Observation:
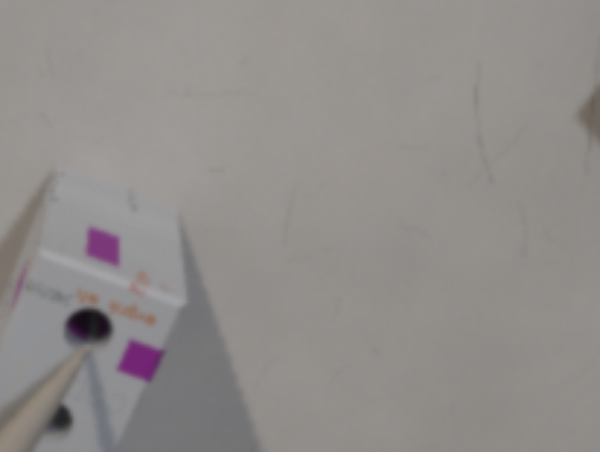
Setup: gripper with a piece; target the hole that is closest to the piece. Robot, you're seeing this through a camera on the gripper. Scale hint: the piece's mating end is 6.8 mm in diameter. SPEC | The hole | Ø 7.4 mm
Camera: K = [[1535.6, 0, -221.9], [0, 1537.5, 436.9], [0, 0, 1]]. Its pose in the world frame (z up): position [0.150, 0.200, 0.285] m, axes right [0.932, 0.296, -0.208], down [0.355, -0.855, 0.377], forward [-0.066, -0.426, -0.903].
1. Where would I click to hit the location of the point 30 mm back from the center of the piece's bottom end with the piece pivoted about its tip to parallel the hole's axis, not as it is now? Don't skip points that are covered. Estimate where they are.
[81, 420]

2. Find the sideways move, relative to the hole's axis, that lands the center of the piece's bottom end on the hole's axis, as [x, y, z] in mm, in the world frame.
[-0.8, 2.5, 0.0]

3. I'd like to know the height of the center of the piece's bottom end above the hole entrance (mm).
0.3 mm

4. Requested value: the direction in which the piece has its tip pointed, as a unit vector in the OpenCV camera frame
[0.41, -0.38, 0.83]

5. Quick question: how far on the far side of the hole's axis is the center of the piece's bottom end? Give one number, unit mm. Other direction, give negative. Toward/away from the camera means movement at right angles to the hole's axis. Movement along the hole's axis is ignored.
2.6

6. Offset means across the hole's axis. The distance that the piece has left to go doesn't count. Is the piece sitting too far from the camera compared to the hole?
Yes

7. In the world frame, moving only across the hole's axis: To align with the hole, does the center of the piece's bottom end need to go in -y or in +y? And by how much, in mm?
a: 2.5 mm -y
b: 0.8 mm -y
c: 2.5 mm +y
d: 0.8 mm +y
c

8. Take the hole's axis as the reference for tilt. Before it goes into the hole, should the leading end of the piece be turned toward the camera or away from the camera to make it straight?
away

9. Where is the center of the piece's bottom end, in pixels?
[87, 347]

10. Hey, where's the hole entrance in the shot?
[88, 330]

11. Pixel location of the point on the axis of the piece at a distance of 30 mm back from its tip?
[32, 420]

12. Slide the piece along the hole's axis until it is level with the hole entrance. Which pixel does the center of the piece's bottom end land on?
[87, 347]
